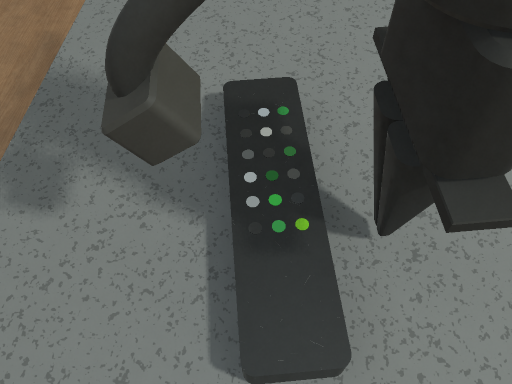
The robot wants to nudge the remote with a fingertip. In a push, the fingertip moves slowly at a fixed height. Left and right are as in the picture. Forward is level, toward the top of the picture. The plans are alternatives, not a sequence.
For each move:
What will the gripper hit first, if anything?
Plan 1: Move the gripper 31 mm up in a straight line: Nothing
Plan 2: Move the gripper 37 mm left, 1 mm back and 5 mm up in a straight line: The remote
